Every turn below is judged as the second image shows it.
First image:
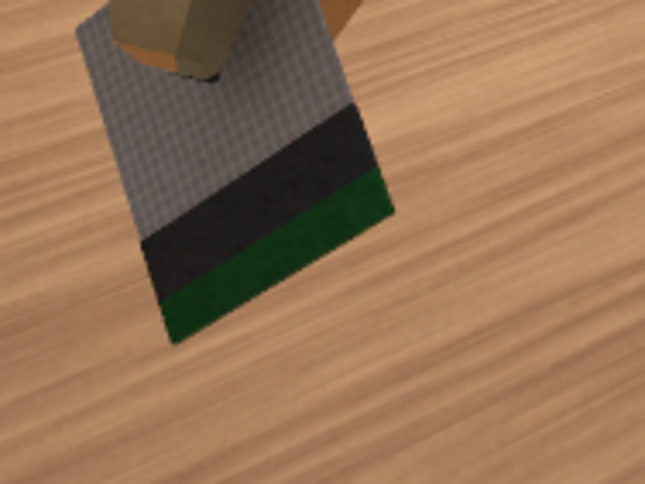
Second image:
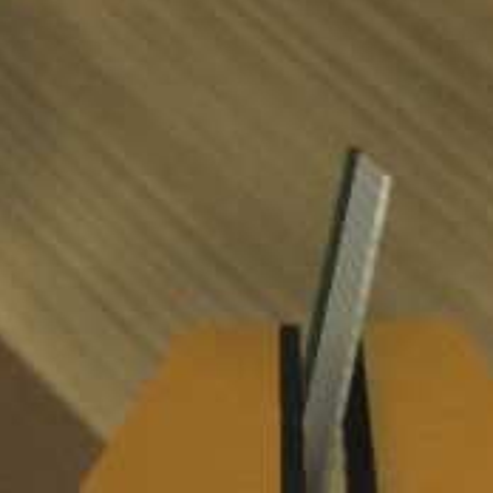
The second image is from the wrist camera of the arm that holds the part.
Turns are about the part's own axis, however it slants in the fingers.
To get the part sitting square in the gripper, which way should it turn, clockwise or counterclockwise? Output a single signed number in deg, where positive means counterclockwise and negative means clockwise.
+14.8
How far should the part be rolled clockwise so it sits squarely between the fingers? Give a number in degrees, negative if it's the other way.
-14.8
